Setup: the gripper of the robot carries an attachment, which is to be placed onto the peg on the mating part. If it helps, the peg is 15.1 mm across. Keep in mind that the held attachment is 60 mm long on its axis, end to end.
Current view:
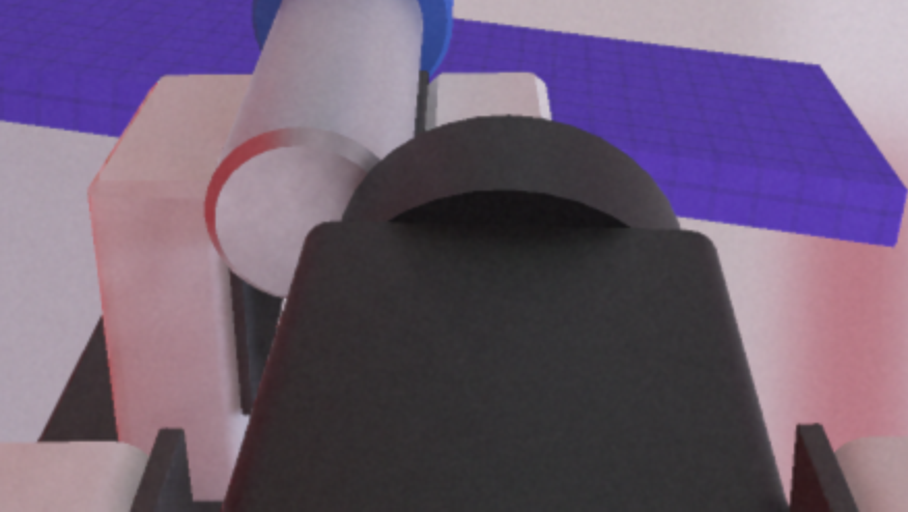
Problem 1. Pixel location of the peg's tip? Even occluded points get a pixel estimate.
(303, 224)
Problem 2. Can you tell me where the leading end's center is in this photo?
(508, 267)
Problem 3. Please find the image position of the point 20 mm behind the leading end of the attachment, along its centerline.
(505, 482)
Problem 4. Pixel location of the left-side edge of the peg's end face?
(215, 217)
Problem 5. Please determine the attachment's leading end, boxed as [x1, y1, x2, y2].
[336, 113, 685, 407]
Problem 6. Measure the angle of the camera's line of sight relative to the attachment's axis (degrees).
36°
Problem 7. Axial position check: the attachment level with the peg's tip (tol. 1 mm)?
yes
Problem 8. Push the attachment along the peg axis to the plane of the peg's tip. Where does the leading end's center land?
(508, 262)
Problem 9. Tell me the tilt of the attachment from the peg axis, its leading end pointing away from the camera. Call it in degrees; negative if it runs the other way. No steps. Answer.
0
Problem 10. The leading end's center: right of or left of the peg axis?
right
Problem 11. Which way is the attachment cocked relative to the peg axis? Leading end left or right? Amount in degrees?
right, 3°
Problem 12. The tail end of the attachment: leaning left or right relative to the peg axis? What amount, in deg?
left, 3°
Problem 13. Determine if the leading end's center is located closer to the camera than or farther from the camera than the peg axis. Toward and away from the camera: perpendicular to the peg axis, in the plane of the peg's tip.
farther
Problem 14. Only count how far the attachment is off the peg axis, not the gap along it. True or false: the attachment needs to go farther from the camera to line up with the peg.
False
